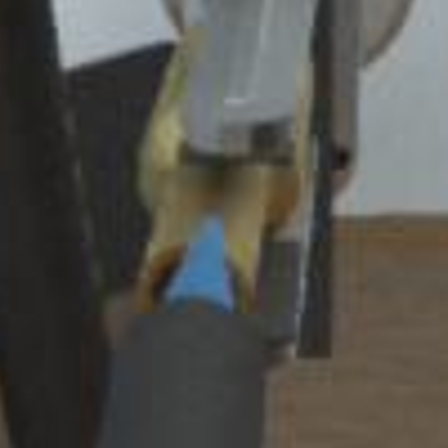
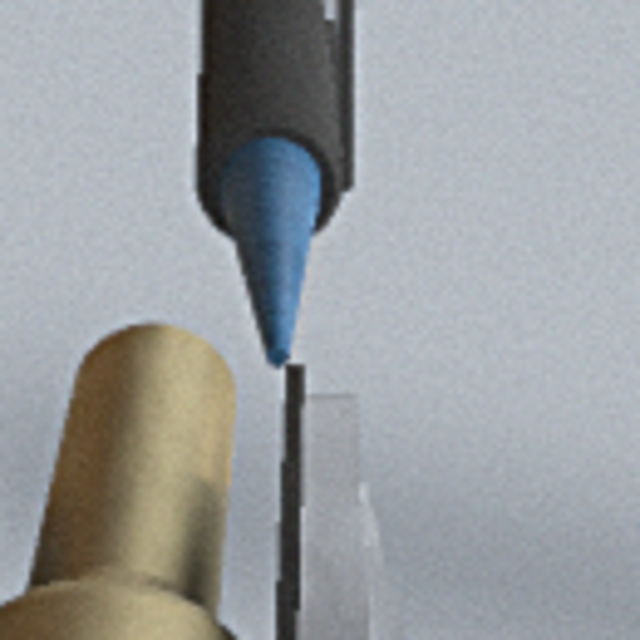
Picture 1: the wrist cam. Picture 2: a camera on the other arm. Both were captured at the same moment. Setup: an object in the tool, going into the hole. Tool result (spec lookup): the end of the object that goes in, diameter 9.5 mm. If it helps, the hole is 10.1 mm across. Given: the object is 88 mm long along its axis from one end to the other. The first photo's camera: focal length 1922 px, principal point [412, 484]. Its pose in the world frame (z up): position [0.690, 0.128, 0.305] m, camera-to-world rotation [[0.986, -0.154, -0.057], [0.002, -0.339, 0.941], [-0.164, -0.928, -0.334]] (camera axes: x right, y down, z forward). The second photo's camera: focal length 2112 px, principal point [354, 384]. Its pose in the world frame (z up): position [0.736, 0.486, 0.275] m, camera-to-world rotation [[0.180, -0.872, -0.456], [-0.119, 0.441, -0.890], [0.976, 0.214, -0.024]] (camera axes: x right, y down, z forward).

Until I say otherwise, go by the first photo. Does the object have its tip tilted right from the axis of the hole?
No

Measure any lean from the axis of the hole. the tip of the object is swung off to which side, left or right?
left

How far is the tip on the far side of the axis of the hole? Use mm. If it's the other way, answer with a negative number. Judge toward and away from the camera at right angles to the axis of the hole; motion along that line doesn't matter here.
-9.9

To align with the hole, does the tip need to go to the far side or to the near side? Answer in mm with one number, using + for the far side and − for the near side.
9.9

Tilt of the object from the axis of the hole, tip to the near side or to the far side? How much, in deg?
2 degrees to the near side
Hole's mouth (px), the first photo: [193, 298]
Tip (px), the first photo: [209, 224]
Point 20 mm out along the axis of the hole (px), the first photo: [178, 370]
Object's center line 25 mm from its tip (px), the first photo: [197, 320]
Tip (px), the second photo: [277, 357]
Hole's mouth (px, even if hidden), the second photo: [155, 396]
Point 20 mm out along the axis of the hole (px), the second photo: [171, 288]
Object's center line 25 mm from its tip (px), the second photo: [271, 225]
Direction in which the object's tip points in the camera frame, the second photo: [0.05, 0.48, -0.87]
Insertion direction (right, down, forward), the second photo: [0.01, 0.47, -0.89]
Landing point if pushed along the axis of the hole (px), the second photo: [276, 370]
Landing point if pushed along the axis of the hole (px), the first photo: [211, 217]
